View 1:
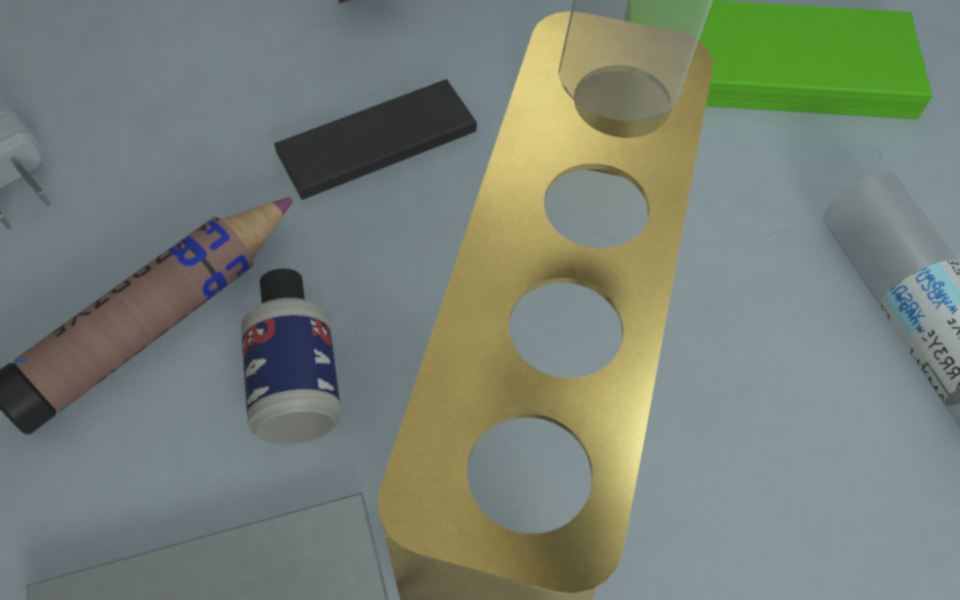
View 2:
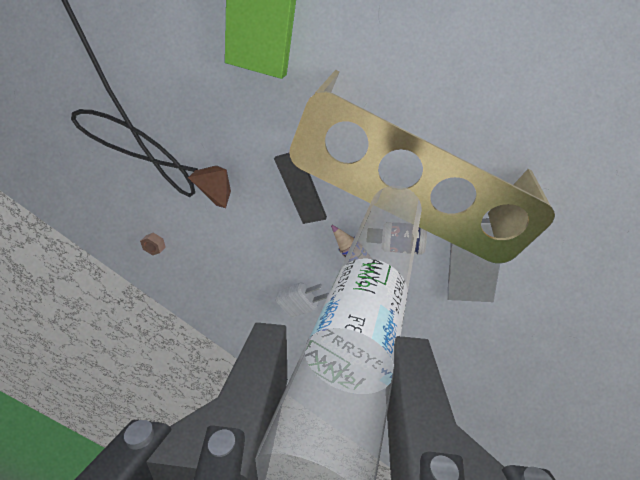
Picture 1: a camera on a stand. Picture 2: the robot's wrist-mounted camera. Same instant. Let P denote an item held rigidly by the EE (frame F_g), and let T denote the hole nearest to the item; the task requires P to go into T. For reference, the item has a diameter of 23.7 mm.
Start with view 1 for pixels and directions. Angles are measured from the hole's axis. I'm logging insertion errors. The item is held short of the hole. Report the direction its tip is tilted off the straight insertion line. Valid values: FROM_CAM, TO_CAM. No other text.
TO_CAM

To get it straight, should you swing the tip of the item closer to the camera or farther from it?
farther

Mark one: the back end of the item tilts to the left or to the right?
right

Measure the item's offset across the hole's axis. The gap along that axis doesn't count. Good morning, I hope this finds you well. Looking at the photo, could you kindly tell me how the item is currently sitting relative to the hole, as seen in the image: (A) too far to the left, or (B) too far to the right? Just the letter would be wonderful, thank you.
A
